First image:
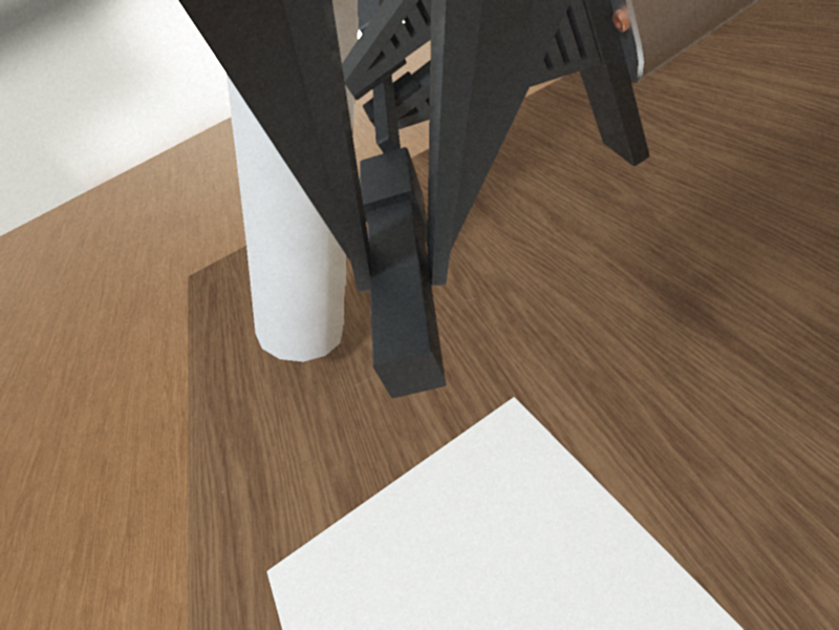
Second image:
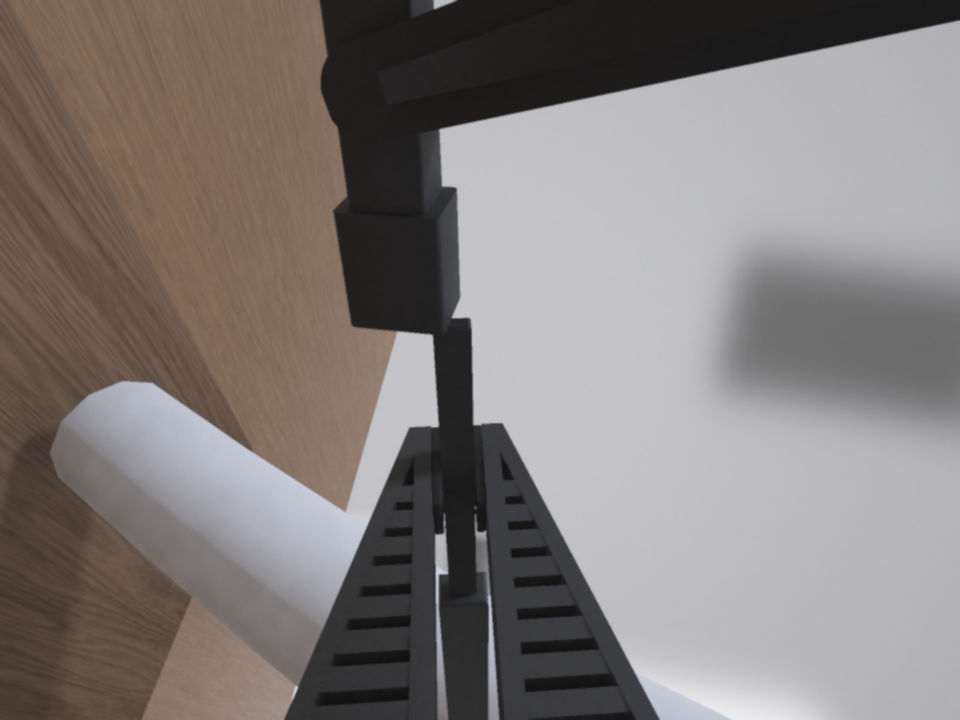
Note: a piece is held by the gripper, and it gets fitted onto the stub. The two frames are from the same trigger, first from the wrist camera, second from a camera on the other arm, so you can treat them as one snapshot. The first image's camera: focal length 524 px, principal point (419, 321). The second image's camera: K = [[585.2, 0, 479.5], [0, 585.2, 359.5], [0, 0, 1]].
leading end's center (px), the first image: (392, 178)
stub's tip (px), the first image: (389, 150)
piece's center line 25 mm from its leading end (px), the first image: (398, 249)
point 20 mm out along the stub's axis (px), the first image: (394, 204)
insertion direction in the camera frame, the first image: [-0.09, -0.74, 0.66]
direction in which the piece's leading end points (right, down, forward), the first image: [-0.09, -0.74, 0.66]
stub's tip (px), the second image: (451, 322)
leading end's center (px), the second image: (407, 311)
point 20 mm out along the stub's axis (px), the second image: (446, 182)
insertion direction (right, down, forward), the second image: [0.01, 0.81, 0.58]
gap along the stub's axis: 0.1 mm
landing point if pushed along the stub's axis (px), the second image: (407, 312)
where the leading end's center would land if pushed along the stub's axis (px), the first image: (392, 178)
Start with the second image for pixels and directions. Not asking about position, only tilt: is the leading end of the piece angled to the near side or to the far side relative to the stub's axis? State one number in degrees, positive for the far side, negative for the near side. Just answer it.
0.0
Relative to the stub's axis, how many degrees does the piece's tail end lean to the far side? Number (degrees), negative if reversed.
0.0
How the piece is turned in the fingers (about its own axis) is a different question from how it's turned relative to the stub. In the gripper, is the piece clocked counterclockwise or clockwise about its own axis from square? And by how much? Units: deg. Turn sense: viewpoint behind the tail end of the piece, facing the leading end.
counterclockwise, 14.2 deg
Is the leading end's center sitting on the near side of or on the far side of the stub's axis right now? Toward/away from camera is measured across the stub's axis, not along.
far side
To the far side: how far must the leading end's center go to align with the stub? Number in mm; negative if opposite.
-3.4
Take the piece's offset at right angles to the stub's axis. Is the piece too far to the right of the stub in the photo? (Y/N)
N
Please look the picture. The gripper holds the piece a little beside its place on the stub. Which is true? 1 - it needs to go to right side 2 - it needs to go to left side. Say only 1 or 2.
1
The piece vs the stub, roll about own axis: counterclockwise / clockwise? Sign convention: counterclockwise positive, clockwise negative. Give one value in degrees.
-13.8
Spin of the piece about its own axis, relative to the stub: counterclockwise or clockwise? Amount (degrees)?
clockwise, 13.8 deg
